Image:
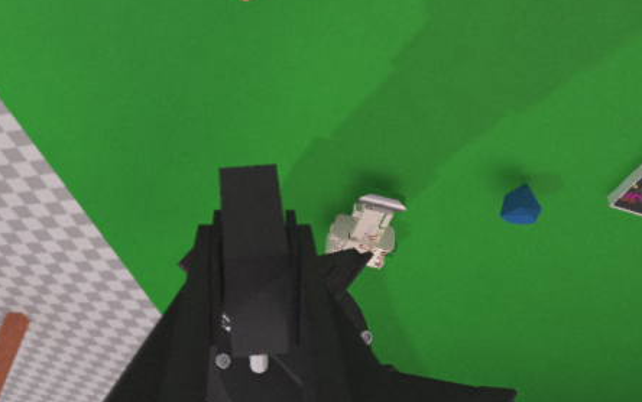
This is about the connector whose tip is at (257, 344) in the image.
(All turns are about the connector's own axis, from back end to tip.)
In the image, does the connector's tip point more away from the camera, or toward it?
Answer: Away
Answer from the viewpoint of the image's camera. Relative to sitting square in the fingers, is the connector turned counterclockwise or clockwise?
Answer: Counterclockwise
